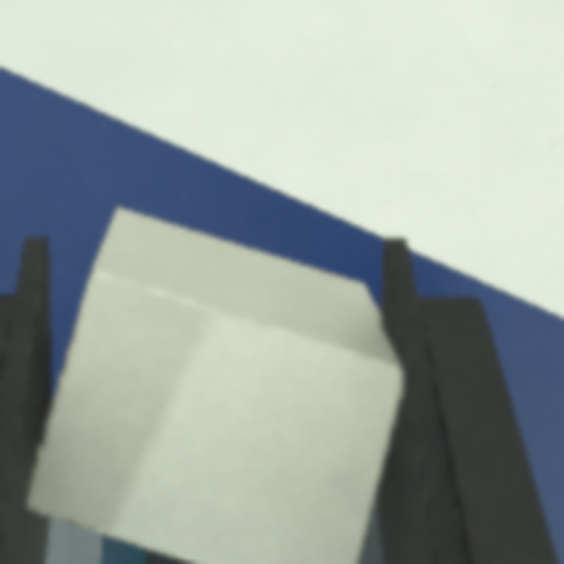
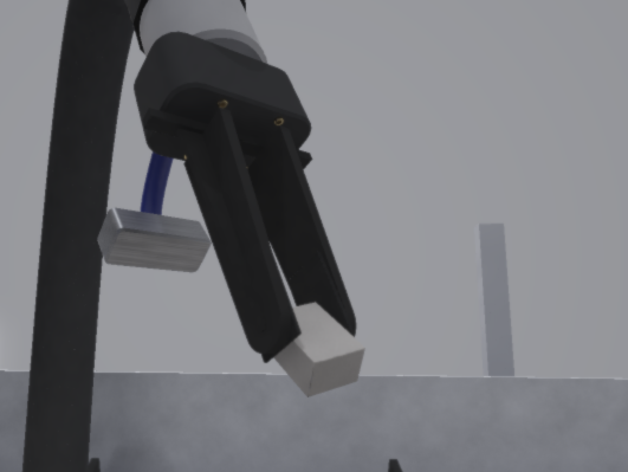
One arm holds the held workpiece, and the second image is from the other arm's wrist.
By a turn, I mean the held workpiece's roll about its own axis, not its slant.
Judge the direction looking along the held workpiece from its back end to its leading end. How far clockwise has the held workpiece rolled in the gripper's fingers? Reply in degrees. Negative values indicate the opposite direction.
16

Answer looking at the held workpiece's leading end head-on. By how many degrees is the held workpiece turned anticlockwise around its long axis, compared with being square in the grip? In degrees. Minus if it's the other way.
16

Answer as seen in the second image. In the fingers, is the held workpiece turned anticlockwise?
yes

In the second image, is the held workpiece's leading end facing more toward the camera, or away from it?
toward

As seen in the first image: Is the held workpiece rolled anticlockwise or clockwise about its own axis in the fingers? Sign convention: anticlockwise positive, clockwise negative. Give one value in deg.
-16
